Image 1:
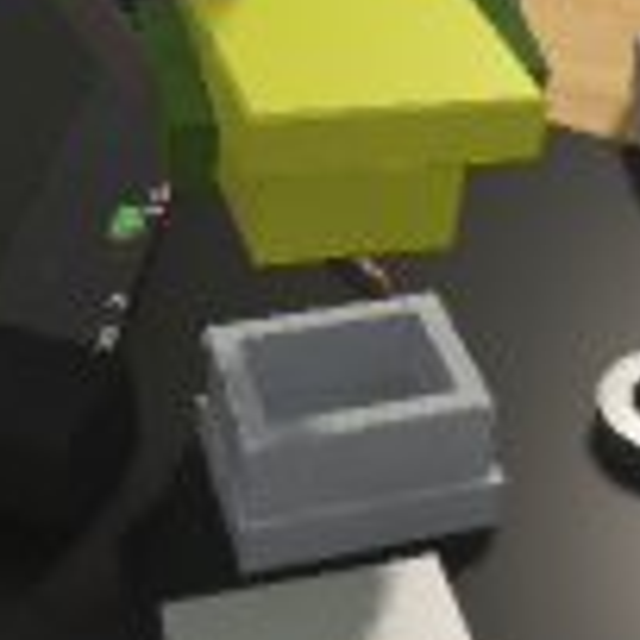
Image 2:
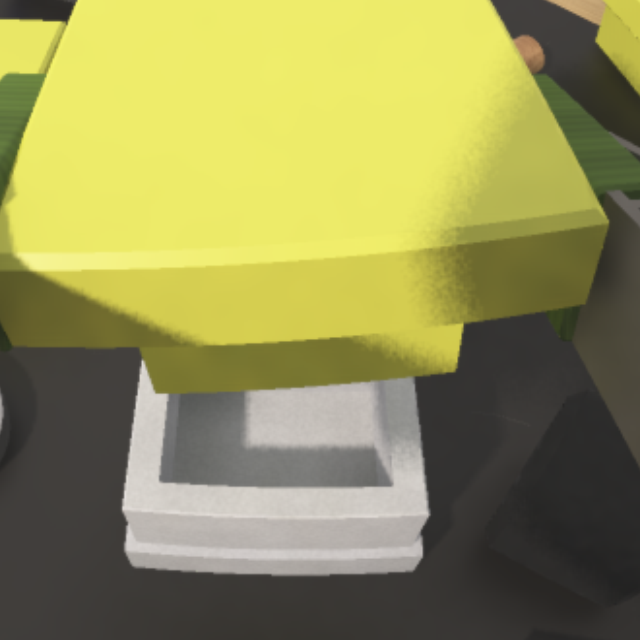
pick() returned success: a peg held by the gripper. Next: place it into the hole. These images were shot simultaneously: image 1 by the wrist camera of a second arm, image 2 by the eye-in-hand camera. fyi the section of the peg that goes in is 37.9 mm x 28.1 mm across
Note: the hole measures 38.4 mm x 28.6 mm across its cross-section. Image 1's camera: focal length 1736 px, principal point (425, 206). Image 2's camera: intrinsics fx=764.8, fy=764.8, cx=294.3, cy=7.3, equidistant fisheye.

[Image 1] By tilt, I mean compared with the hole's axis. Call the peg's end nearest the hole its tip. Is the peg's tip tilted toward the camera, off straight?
No.
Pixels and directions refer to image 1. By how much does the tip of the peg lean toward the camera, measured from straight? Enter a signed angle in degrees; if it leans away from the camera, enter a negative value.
-2°
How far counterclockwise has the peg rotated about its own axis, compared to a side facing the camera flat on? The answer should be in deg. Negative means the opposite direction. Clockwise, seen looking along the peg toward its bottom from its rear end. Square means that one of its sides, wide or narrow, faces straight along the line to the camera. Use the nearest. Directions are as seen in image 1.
+21
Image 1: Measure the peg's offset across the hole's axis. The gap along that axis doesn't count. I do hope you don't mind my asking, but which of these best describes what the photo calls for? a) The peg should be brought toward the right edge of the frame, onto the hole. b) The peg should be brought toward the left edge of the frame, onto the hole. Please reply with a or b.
a
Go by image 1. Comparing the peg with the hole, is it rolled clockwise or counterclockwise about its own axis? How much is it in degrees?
counterclockwise, 2°
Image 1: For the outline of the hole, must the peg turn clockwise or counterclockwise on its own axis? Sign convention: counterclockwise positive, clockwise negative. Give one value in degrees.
-2
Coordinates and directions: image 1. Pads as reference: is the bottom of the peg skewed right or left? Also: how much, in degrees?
left, 5°
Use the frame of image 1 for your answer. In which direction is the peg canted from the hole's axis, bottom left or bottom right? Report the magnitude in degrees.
left, 6°
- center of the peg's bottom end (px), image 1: (332, 216)
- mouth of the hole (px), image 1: (345, 364)
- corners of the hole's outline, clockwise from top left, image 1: (236, 338), (416, 309), (459, 391), (267, 424)
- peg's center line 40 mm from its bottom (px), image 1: (355, 30)
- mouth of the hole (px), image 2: (277, 414)
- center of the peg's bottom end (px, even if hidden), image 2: (300, 308)
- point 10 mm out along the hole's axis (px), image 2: (278, 387)
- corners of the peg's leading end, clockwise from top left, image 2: (178, 249), (412, 232), (444, 370), (166, 390)
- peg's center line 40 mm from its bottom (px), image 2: (279, 68)
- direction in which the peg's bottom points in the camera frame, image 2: [0.06, 0.88, 0.48]
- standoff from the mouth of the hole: 35 mm
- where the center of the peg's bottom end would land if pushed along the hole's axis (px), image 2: (291, 419)
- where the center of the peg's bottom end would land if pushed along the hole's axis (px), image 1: (332, 363)
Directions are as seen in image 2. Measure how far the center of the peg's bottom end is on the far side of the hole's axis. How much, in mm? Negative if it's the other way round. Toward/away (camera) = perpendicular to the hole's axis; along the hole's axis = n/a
-1
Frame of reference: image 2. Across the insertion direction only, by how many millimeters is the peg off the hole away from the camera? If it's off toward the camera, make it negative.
-1 mm
